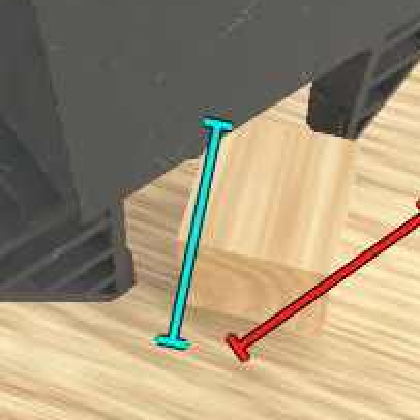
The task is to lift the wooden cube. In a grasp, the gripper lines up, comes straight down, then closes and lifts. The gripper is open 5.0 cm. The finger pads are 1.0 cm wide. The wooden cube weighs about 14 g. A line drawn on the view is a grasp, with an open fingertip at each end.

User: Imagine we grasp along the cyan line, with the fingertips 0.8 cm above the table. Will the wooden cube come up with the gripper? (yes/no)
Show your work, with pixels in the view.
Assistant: Open fingertips: (171, 342) and (218, 124)
Way in: clear.
The fingers overlap it by 2.1 cm from their tips.
Width at the pads: 2.8 cm
Once gripped, the pads press on it head-on.
Weight: about 14 g
Center of mass: (269, 224), 1.4 cm horizontally from the middle of where it's gripped
The pads can hold that.
Answer: yes
